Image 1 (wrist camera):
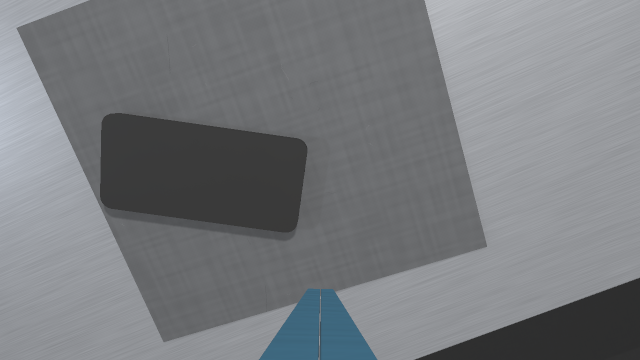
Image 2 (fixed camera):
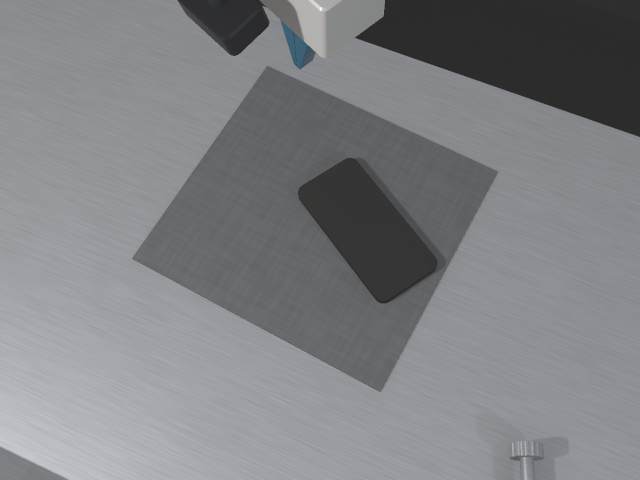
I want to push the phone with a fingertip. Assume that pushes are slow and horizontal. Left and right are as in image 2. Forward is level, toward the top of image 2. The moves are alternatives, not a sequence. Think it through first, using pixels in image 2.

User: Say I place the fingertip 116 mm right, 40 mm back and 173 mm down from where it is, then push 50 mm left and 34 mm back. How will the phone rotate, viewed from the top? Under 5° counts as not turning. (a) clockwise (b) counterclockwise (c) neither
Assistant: Center of mass: (366, 228)
Path: (427, 203) to (377, 235)
Looking along the push, its line passes 13 mm left of the center of mass.
Pushing on the left turns it clockwise.
Answer: a

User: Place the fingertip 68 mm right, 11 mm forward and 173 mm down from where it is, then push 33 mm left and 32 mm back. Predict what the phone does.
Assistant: Center of mass: (366, 228)
Path: (377, 157) to (344, 186)
Looking along the push, its line passes 47 mm right of the center of mass.
Pushing on the right turns it counterclockwise.
Answer: It slides, and turns counterclockwise by about 20° (seen from above).
